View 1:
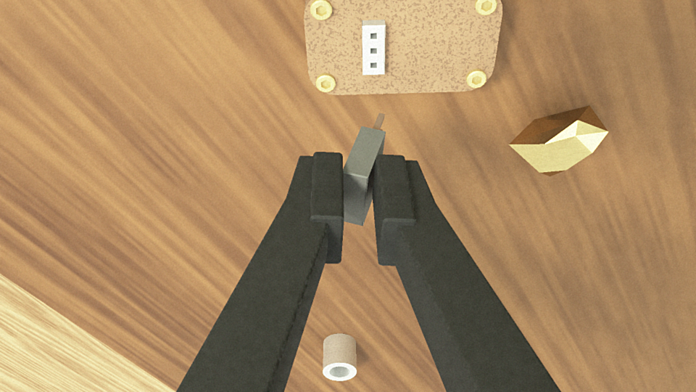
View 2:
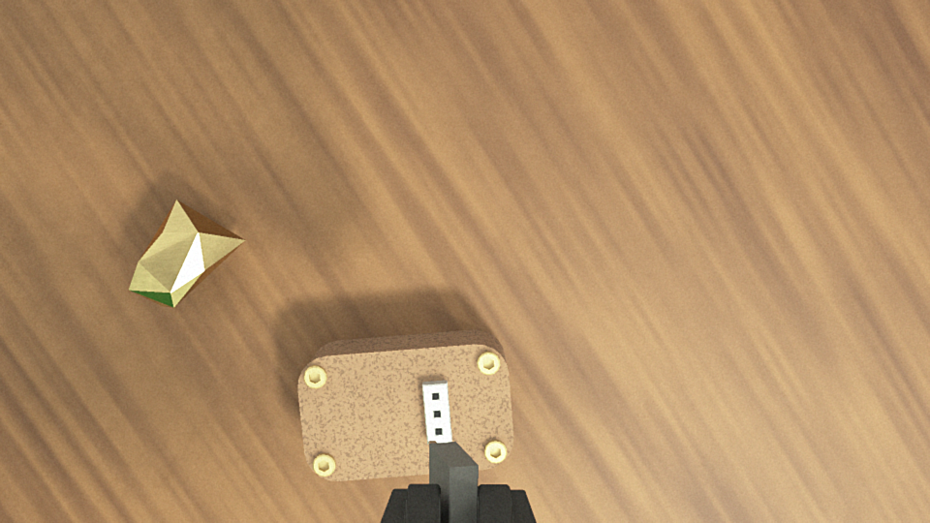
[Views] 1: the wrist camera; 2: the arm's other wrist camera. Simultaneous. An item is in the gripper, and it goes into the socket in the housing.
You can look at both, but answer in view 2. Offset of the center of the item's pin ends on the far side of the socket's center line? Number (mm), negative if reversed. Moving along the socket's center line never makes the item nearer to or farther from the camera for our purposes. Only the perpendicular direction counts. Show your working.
View 2: leading end at [431, 464], socket at [437, 414]
View 1: leading end at [379, 131], socket at [373, 51]
Let g be the gap along the axis, d the offset away from view 2's camera, and s the offset to the right in view 2
s ≈ 0.0 mm
In view 2 it looks 11.6 mm out along the axis: 0.29 g + 0.96 d = 11.6
In view 1 it looks 20.3 mm out along the axis: 0.51 g - 0.83 d - 0.21 s = 20.3
Solving: g = 39.9 mm, d = 0.0 mm
Answer: 0.0
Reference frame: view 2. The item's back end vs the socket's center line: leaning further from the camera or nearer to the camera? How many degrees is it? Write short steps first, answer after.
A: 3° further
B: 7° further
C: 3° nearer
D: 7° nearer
Leading end at [431, 464]
20 mm back along its center line: [455, 494]
If it were straight, that would be at [428, 498]
The difference has a component of 5.2 px nearer to the camera
At about 4.62 px/mm, that's 5.2 / 4.62 = 1.1 mm
Its back end leans asin(1.1 / 20) = 3° that way, so its leading end points further from the camera
Answer: C
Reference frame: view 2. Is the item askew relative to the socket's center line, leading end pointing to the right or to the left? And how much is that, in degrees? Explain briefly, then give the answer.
Leading end at [431, 464]
20 mm back along its center line: [455, 494]
If it were straight, that would be at [428, 498]
The difference has a component of 26.3 px to the right
At about 4.8 px/mm, that's 26.3 / 4.8 = 5.5 mm
Its back end leans asin(5.5 / 20) = 16° that way, so its leading end points to the left
Answer: Left, 16°
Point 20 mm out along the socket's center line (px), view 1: [376, 88]
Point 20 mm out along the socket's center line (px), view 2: [434, 437]
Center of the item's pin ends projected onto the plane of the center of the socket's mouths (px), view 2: [437, 414]
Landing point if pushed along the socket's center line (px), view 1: [373, 51]
